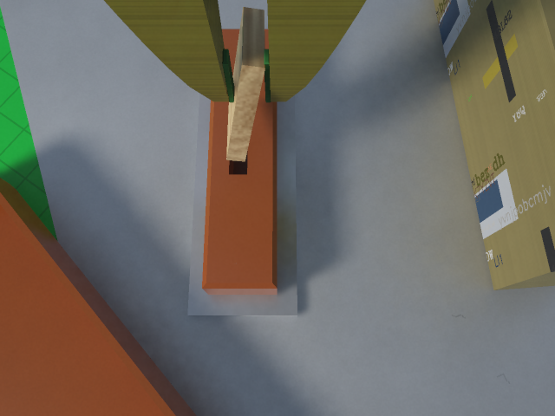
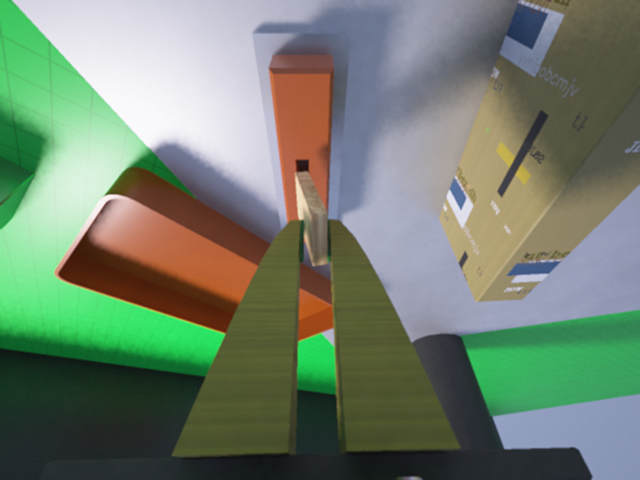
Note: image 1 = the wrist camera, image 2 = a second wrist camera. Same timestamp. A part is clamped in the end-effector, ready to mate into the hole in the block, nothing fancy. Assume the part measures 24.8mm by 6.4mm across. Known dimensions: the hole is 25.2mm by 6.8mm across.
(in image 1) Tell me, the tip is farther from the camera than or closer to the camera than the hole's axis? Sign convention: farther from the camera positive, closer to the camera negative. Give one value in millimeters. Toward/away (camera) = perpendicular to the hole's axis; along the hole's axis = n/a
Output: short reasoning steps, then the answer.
Image 1: tip at (236, 133), hole at (238, 143)
Image 2: tip at (302, 194), hole at (303, 179)
Let g be the gap along the axis, d the offset away from image 1's camera, and s the offset to the right in image 1
s ≈ -0.2 mm
In image 1 it looks 3.8 mm out along the axis: 0.43 g + 0.9 d = 3.8
In image 2 it looks 7.5 mm out along the axis: 0.59 g - 0.78 d - 0.2 s = 7.5
Solving: g = 11.2 mm, d = -1.1 mm
Final answer: -1.1

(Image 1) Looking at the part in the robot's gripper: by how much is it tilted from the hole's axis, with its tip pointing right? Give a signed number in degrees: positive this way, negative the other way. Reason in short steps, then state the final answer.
Tip at (236, 133)
30 mm back along its center line: (247, 70)
If it were straight, that would be at (228, 88)
The difference has a component of 22.4 px right
At about 3.31 px/mm, that's 22.4 / 3.31 = 6.8 mm
Its rear end leans asin(6.8 / 30) = 13° that way, so its tip points left
Final answer: -13

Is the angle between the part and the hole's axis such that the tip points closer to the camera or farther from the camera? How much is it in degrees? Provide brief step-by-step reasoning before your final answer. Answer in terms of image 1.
Tip at (236, 133)
30 mm back along its center line: (247, 70)
If it were straight, that would be at (228, 88)
The difference has a component of 17.2 px farther from the camera
At about 2.9 px/mm, that's 17.2 / 2.9 = 5.9 mm
Its rear end leans asin(5.9 / 30) = 11° that way, so its tip points closer to the camera
Final answer: 11° closer

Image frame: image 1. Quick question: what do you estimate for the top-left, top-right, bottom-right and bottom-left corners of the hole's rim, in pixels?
(230, 114), (248, 114), (247, 174), (228, 174)

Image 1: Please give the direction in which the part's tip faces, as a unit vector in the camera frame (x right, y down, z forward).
[-0.18, 0.51, 0.84]

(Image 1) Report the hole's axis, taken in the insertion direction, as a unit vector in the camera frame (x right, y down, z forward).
[0.00, 0.30, 0.95]

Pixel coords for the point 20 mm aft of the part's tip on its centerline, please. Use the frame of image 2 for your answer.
(309, 213)

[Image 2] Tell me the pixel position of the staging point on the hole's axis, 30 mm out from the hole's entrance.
(301, 218)

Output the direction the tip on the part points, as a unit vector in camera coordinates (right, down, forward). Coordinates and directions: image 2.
[-0.21, -0.56, 0.80]

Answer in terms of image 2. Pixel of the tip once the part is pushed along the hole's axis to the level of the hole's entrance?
(303, 181)

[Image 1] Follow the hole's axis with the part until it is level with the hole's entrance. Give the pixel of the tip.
(238, 146)

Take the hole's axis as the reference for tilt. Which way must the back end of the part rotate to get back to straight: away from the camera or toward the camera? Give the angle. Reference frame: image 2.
Away from the camera, 15°

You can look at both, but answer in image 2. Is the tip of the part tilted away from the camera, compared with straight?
Yes
